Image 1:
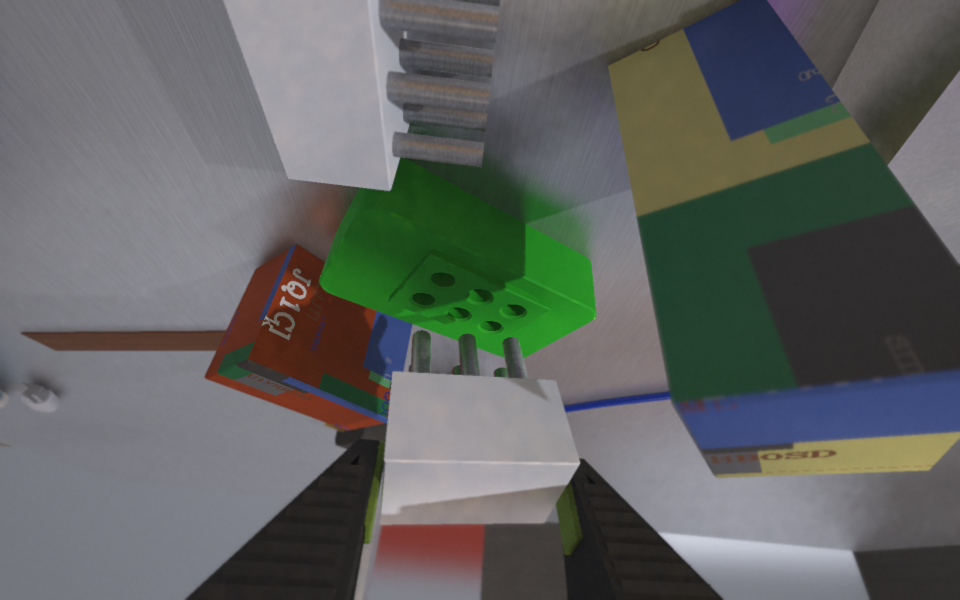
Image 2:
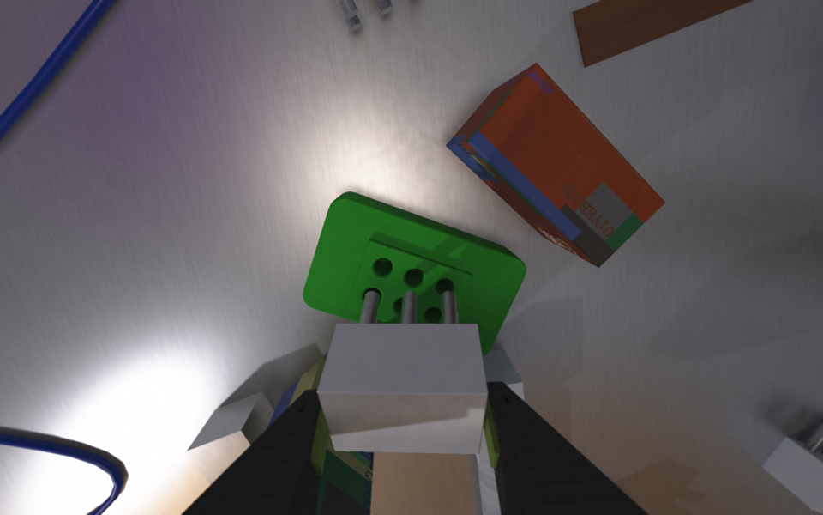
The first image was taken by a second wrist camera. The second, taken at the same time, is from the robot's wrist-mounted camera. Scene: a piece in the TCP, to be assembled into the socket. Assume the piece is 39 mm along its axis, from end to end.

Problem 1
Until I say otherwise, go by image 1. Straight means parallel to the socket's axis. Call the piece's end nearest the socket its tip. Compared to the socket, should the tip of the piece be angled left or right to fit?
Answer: Right.
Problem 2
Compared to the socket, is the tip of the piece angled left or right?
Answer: Left.
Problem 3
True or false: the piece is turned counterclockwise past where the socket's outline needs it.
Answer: True
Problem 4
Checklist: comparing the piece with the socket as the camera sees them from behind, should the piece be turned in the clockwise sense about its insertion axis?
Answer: Yes
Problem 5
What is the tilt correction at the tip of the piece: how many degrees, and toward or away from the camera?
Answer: 18° toward the camera
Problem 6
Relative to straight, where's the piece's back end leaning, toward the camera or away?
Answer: It's leaning toward the camera.
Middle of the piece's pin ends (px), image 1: [463, 355]
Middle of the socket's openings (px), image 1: [468, 306]
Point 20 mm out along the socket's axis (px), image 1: [461, 368]
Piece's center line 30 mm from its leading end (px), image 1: [471, 455]
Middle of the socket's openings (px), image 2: [408, 292]
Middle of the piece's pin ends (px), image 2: [410, 310]
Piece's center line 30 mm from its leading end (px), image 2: [406, 392]
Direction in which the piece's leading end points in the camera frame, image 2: [0.04, -0.57, 0.82]
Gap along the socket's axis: 16 mm
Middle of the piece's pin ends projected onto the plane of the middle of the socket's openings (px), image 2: [408, 292]
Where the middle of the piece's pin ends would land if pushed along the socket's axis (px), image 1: [468, 306]
